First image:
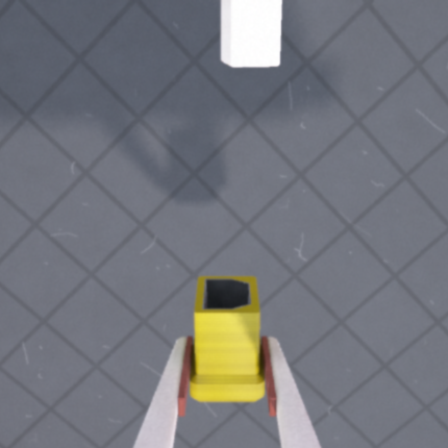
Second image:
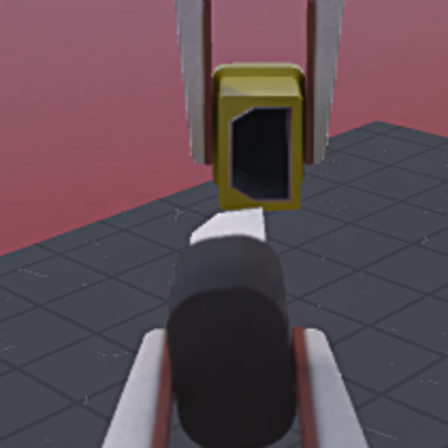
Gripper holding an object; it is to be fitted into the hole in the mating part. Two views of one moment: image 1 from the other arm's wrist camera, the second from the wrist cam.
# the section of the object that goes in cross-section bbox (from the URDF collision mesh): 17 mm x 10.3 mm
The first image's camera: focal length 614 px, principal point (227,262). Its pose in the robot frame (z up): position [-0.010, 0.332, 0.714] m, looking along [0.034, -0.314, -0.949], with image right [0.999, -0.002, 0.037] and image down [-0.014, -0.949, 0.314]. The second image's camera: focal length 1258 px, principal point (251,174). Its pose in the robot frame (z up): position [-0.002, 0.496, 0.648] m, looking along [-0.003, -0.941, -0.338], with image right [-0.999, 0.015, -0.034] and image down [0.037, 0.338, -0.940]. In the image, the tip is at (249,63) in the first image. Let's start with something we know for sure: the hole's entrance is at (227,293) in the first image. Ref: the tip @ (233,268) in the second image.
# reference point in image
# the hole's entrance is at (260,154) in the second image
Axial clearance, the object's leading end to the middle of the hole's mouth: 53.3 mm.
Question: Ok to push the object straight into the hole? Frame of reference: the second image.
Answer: No. Twist the object 7° clockwise, as seen from its back end. Shift the object 5.0 mm to the right and 1.8 mm nearer to the camera. Then guide it straight in.
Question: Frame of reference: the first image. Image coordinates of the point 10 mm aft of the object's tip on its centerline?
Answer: (250,13)
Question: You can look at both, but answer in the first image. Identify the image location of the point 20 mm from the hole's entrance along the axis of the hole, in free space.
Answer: (227,214)
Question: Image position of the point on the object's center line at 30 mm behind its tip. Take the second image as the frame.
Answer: (232,357)
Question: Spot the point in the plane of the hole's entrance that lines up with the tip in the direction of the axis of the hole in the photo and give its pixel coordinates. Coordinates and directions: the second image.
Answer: (233,164)
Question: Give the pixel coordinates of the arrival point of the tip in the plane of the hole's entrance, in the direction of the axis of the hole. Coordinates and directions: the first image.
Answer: (246,290)
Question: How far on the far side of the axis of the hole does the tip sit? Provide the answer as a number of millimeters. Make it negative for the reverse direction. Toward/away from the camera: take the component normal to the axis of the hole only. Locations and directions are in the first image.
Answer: 2.1
